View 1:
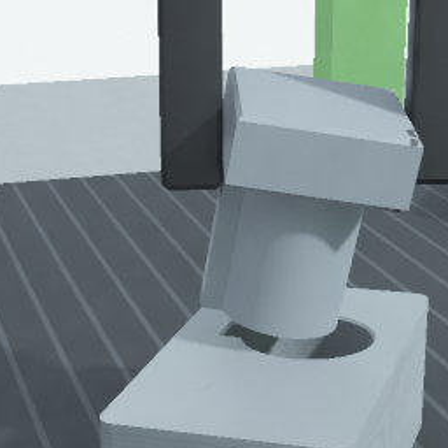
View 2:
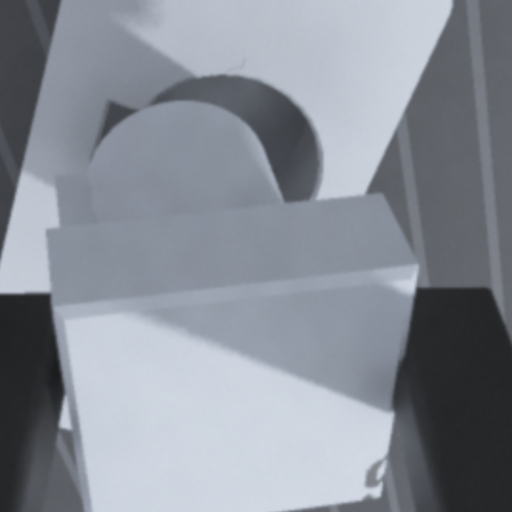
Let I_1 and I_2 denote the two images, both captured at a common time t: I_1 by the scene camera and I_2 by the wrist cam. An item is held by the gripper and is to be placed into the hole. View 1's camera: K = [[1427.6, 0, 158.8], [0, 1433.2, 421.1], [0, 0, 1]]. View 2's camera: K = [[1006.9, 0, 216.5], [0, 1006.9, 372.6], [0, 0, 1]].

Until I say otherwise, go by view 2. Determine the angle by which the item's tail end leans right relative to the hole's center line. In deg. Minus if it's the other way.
10.1

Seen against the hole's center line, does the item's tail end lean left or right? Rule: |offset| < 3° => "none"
right

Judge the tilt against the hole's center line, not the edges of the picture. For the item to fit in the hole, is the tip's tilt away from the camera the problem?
No

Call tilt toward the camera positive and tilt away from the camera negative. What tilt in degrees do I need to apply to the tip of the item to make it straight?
-5.2°

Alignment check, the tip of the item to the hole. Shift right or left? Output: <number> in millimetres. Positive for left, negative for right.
-7

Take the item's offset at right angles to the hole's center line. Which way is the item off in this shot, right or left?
It's off to the left.

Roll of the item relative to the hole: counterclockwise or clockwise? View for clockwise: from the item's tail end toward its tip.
counterclockwise

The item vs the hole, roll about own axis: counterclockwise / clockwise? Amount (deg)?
counterclockwise, 19.3°
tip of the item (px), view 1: (278, 311)
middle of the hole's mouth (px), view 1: (307, 335)
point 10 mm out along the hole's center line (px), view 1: (308, 292)
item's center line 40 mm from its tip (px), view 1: (314, 138)
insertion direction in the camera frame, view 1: [0.02, 0.92, 0.40]
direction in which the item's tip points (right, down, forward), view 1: [-0.15, 0.86, 0.48]
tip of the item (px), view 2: (178, 183)
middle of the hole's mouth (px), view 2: (223, 169)
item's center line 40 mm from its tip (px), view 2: (227, 371)
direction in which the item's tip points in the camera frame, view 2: [-0.17, -0.68, 0.71]
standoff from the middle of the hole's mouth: 6 mm
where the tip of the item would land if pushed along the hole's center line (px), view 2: (179, 166)
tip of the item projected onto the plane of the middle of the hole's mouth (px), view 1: (278, 335)
